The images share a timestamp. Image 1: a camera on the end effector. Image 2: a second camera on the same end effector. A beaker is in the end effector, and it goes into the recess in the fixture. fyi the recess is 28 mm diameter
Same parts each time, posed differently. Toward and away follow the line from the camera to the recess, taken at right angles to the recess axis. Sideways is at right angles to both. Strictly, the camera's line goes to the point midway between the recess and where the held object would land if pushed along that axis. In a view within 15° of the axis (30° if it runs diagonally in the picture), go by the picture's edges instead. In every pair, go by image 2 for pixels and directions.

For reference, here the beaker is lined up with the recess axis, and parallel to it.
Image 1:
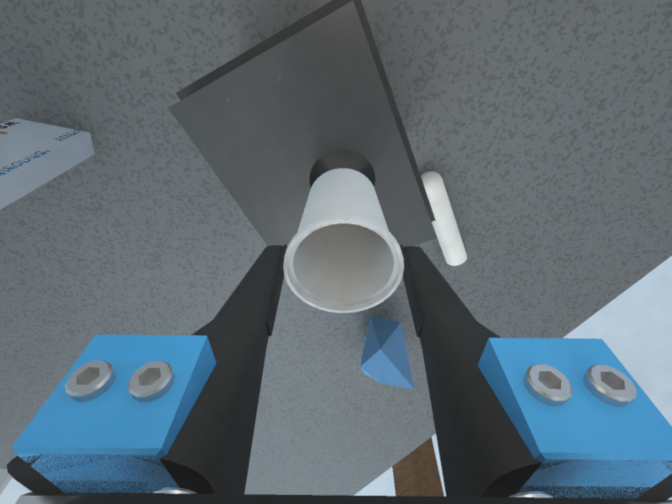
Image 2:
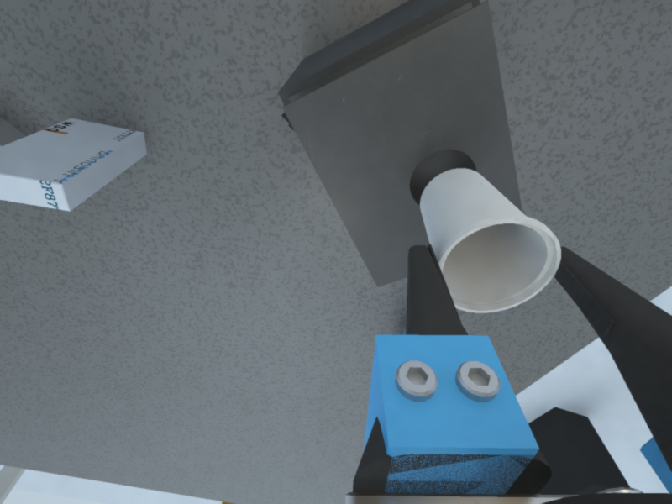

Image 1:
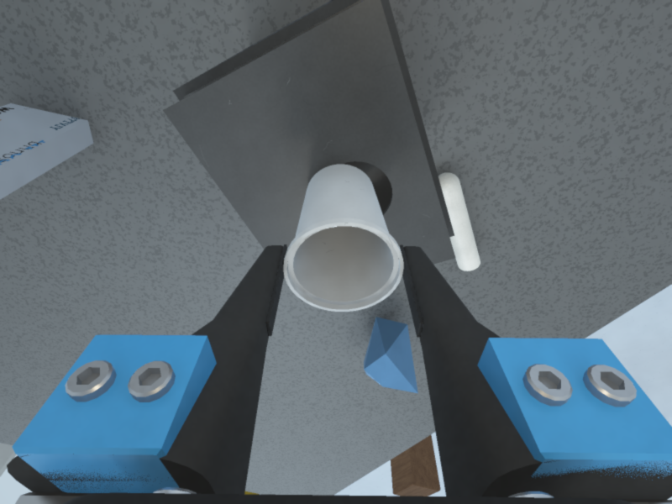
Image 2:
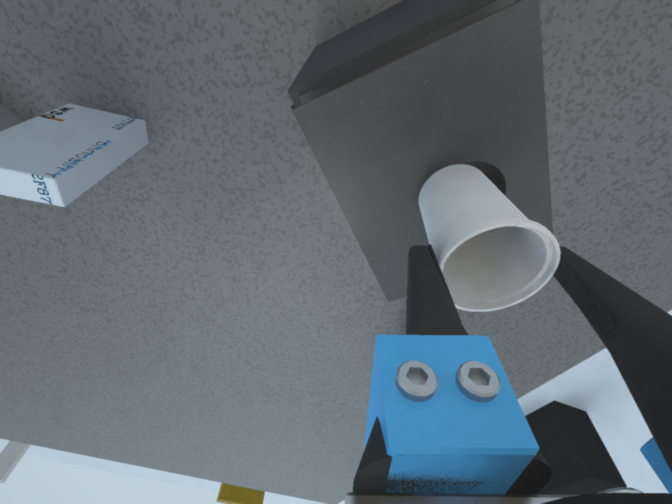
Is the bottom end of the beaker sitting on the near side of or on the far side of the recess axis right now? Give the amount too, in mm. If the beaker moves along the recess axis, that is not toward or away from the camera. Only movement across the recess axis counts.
4 mm to the near side
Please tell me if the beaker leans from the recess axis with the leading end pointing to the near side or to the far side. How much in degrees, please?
2° to the near side
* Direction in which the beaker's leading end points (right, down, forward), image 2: [-0.01, -0.63, 0.78]

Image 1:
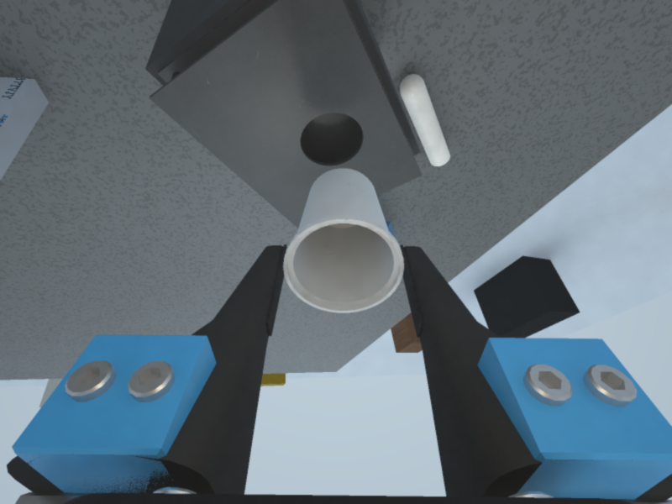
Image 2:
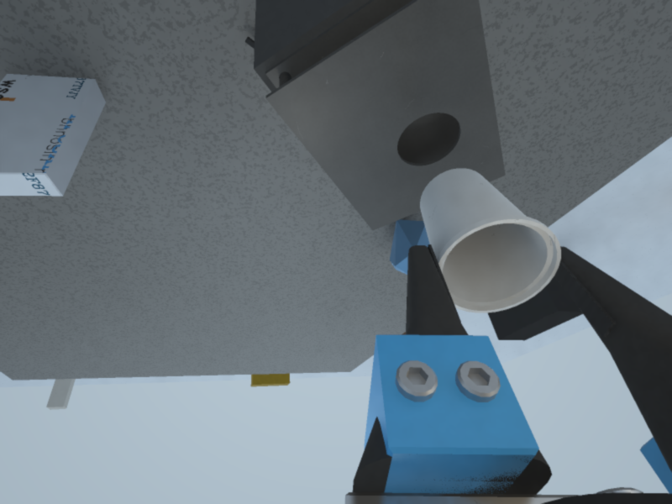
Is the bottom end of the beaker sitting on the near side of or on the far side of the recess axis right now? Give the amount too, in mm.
0 mm
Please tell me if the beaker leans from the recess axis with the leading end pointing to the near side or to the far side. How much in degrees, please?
21° to the far side
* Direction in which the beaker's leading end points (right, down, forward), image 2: [0.01, -0.59, 0.81]
